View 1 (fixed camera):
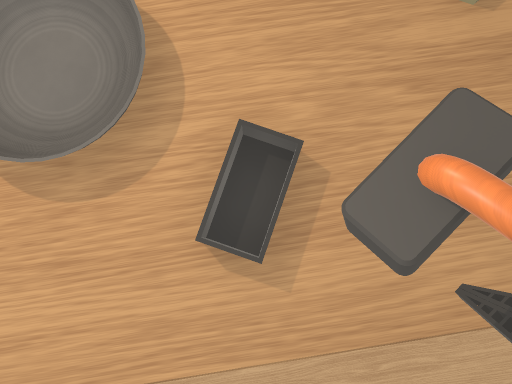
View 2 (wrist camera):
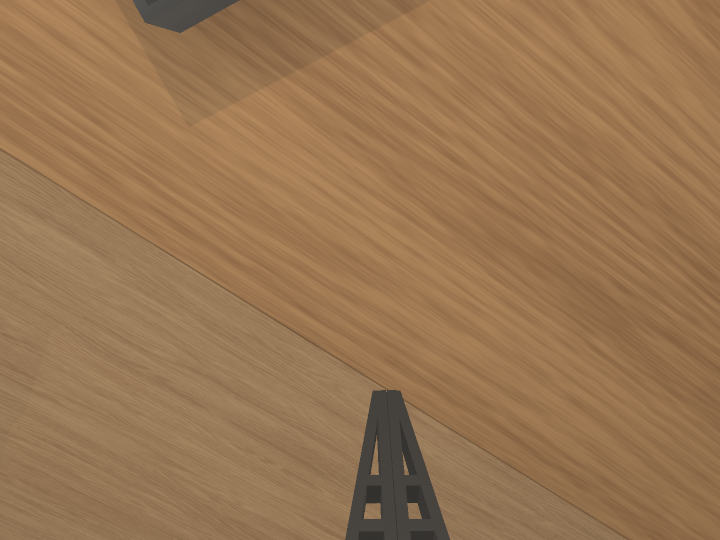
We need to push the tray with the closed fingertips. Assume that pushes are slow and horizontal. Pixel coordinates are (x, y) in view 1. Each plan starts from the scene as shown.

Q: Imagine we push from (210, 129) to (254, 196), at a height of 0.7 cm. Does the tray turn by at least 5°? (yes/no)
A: yes

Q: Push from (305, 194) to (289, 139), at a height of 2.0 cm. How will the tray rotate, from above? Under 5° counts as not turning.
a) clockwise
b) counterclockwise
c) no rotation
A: b

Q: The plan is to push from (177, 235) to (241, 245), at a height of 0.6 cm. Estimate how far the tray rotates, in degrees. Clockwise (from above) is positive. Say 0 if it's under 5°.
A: -38

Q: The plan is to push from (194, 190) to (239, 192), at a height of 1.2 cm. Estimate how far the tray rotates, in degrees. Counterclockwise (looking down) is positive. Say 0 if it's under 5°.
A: 0

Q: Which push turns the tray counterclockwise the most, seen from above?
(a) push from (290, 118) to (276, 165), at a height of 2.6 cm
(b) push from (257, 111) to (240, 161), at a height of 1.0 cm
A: (b)

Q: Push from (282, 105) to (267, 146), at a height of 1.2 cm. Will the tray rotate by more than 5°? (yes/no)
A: no

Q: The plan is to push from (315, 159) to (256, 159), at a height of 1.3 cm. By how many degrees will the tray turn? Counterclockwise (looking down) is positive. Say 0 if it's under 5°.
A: 30

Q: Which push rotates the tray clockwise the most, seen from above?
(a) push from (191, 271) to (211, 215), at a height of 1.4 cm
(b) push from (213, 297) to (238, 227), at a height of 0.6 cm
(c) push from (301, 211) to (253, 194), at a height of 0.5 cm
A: (a)

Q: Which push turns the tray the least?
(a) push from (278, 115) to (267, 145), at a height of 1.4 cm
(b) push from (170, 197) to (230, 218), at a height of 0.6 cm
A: (a)

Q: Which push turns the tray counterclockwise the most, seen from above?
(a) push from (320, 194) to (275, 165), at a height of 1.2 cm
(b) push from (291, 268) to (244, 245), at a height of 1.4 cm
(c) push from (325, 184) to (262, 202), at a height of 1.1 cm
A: (a)
